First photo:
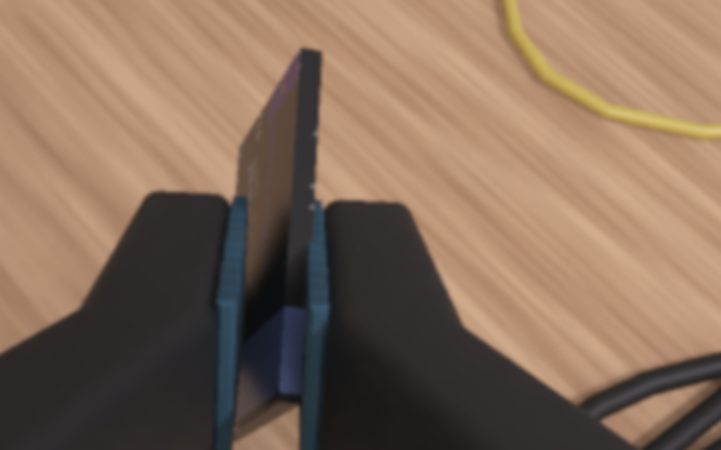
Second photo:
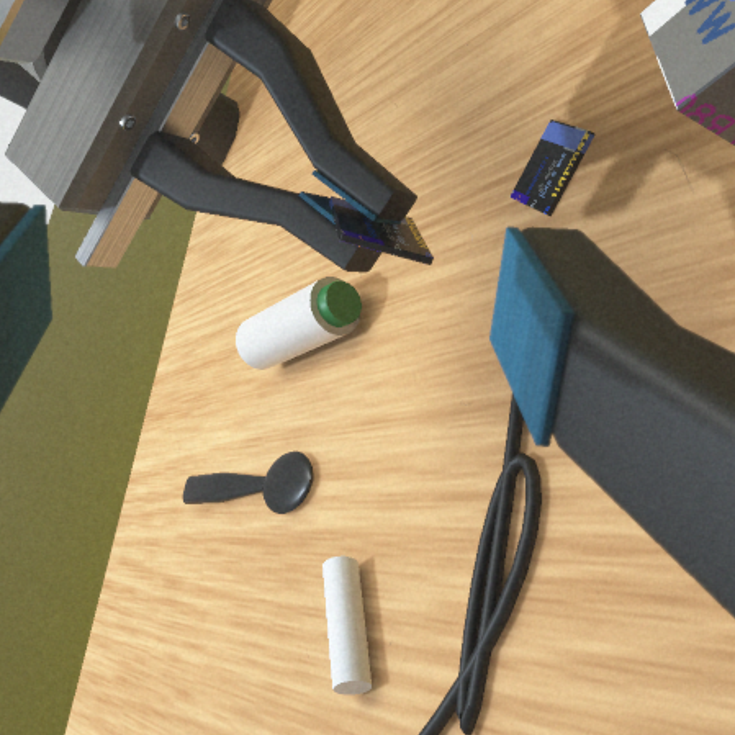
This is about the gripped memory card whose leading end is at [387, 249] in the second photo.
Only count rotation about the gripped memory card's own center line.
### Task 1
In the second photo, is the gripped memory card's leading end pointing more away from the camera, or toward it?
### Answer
toward

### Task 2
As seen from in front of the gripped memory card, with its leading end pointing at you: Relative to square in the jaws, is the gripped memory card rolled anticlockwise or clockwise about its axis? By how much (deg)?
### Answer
anticlockwise, 14°

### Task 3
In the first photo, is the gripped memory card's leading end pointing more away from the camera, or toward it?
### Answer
away

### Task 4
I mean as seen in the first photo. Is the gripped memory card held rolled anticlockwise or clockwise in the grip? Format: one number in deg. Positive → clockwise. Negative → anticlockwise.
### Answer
14

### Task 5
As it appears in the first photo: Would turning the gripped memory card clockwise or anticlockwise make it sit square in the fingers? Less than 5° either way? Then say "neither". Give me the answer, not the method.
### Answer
anticlockwise
